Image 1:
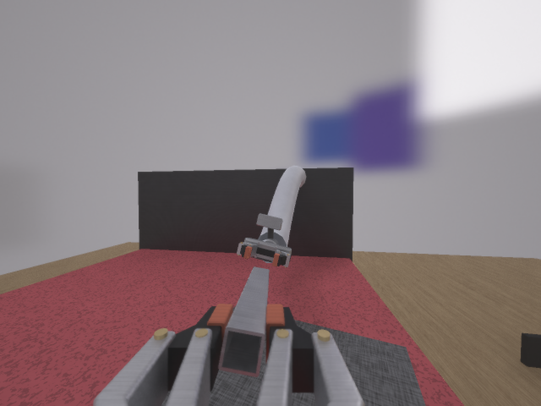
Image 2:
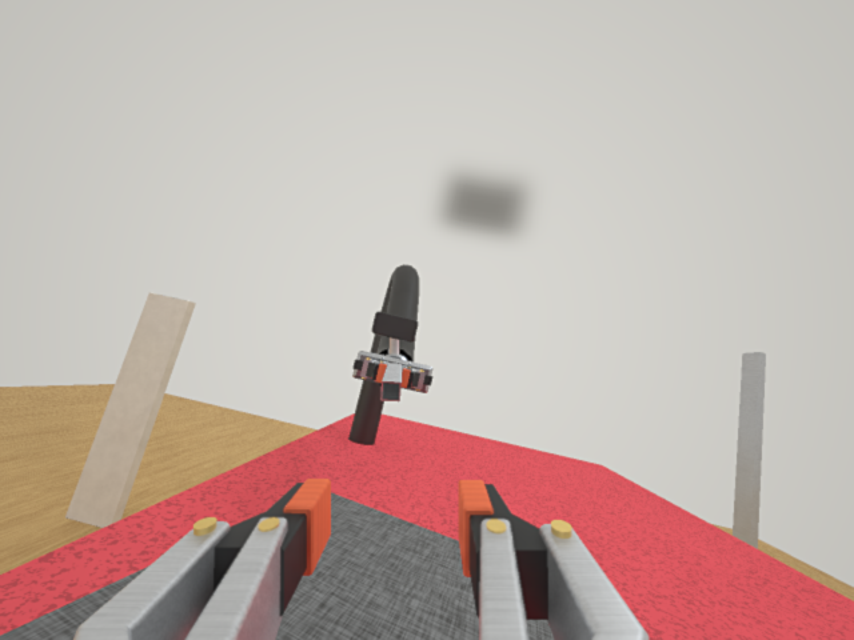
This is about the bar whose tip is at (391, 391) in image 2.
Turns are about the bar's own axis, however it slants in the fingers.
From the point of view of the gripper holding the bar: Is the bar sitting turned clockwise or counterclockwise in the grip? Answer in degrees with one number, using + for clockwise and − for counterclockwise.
10
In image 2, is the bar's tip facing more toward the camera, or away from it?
Toward
